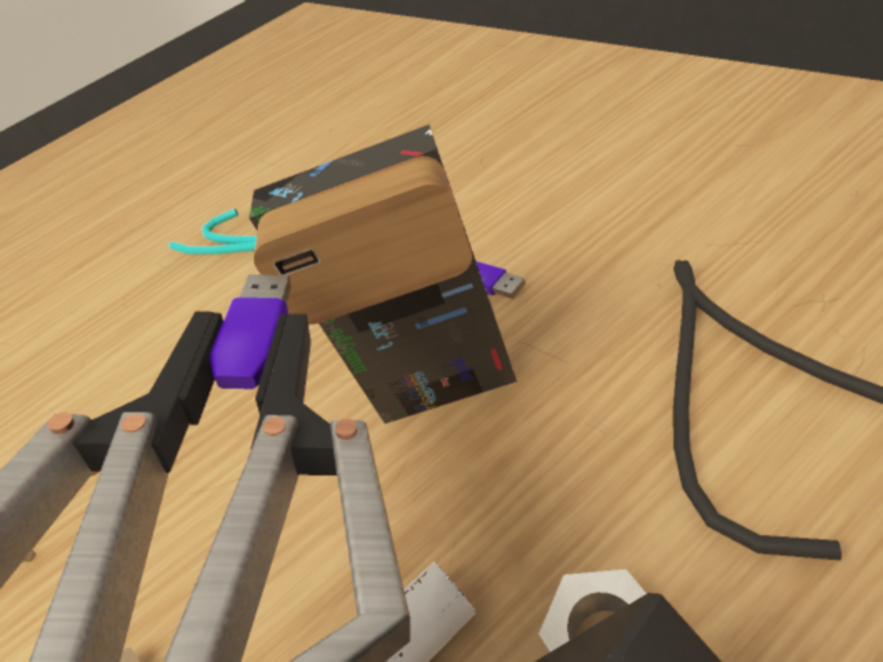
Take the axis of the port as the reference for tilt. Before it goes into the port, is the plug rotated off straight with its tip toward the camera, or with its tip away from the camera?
It's rotated with its tip toward the camera.

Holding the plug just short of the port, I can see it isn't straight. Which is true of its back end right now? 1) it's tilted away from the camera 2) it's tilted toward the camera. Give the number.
1

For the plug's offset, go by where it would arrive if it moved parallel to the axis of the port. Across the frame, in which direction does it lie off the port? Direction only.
left

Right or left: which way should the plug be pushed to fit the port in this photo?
It should be pushed to the right.

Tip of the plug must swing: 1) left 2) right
1

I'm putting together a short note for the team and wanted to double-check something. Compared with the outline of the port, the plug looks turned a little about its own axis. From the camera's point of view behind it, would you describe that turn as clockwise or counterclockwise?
Clockwise

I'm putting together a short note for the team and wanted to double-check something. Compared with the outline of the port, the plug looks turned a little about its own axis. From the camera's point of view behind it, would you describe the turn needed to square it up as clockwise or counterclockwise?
Counterclockwise

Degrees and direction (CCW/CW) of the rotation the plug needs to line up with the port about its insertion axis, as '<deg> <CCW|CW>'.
20 CCW

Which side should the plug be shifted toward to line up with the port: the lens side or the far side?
the lens side
